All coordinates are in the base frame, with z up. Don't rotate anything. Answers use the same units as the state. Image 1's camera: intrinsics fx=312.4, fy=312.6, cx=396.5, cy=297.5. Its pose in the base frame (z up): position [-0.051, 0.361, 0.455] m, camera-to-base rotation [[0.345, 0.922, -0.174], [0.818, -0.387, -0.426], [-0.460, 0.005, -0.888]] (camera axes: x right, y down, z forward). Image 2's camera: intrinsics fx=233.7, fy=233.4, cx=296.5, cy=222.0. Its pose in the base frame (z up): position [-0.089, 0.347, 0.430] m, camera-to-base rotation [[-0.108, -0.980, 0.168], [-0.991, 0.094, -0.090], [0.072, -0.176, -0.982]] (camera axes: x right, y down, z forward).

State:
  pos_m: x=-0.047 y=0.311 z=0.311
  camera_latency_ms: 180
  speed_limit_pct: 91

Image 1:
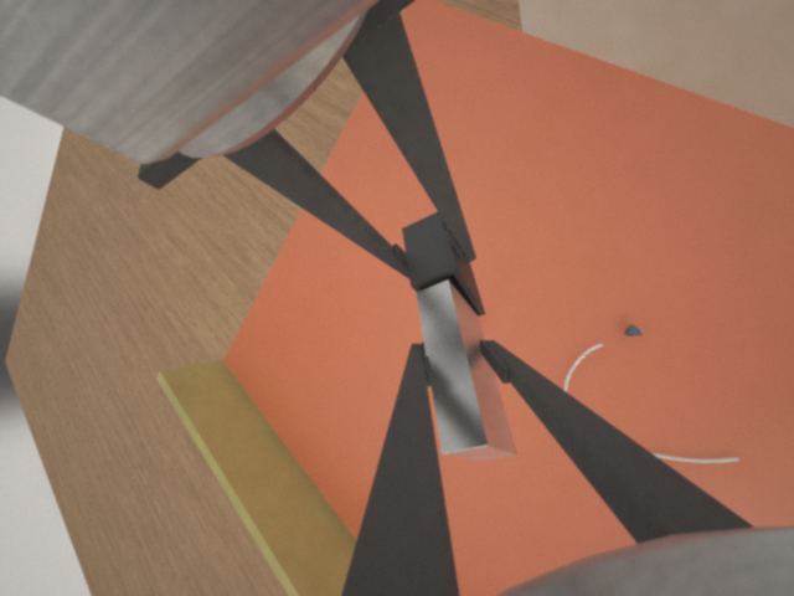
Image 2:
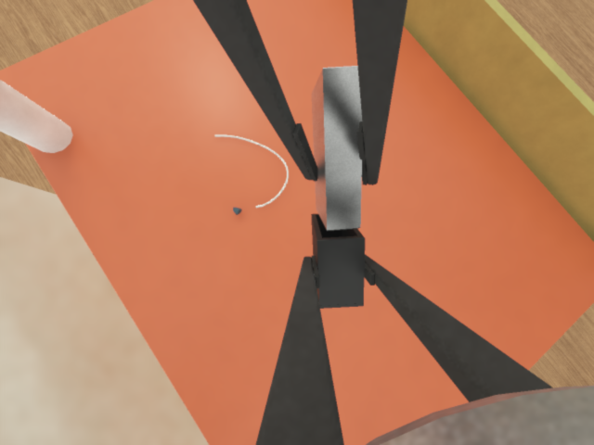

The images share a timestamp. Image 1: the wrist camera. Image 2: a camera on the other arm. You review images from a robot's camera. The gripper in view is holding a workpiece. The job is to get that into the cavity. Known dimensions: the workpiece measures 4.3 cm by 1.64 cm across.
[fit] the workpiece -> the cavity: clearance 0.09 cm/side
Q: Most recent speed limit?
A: 91%

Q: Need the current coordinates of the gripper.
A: x=-0.047 y=0.311 z=0.311
